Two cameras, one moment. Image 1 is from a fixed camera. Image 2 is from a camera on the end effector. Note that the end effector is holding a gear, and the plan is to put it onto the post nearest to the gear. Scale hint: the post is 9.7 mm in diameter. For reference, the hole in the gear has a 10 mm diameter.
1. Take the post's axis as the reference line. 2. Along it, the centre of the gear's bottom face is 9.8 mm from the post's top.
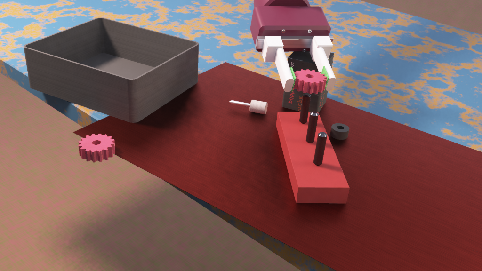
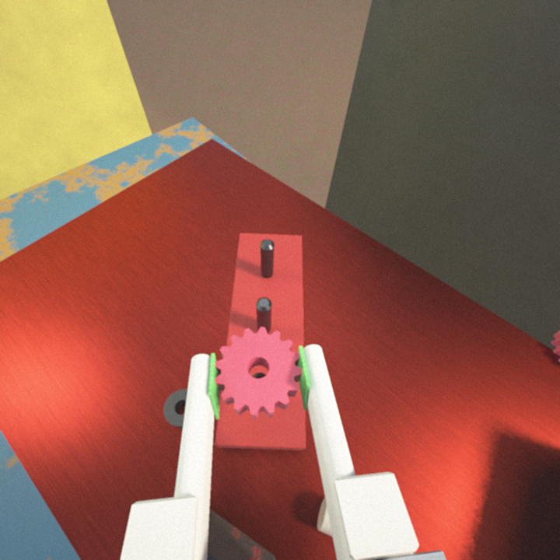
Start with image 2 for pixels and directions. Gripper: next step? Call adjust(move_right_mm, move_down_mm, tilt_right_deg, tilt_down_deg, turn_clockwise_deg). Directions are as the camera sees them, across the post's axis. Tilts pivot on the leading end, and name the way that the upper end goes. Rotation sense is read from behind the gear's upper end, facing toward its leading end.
adjust(0.1, 0.0, 0, 0, 0)
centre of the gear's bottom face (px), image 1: (308, 86)
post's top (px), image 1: (307, 94)
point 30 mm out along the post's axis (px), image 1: (310, 70)
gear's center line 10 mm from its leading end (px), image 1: (309, 78)
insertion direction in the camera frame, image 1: [-0.07, 0.86, 0.51]
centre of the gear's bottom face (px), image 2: (259, 375)
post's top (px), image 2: (259, 380)
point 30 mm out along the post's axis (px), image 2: (258, 363)
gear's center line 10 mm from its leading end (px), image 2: (258, 369)
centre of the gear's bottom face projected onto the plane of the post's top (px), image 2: (259, 380)
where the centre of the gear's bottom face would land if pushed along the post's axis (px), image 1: (307, 94)
